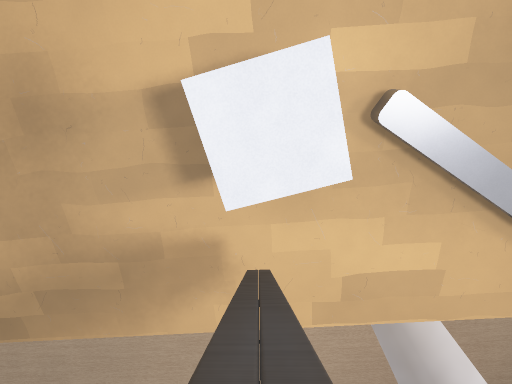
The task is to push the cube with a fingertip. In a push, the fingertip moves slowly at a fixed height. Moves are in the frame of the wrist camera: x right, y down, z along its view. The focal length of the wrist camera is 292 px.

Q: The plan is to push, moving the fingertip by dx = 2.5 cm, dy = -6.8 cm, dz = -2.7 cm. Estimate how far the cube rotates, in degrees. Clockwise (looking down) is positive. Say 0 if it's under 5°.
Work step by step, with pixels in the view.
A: The push goes from (258, 283) to (321, 135).
In the view, it goes mostly up.
The center of mass is at (269, 122). Projected to the push's height, it's at (271, 129).
The push's line passes right of the center of mass.
Pushing up, right of the center of mass, turns it counterclockwise.
Answer: -34

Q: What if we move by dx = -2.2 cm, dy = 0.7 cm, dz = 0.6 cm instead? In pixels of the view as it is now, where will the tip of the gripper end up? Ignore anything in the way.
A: (216, 294)

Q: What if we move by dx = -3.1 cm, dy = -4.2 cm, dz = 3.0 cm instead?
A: (206, 198)

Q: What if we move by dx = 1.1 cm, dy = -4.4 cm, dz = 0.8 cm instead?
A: (280, 194)

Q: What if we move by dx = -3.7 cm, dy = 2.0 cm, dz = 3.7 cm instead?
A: (199, 296)

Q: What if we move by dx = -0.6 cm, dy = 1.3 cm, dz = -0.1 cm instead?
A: (246, 310)

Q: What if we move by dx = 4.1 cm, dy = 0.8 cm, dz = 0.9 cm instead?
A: (336, 294)

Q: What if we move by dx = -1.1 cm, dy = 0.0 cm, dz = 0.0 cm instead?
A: (237, 283)

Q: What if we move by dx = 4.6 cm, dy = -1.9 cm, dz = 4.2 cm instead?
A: (329, 233)
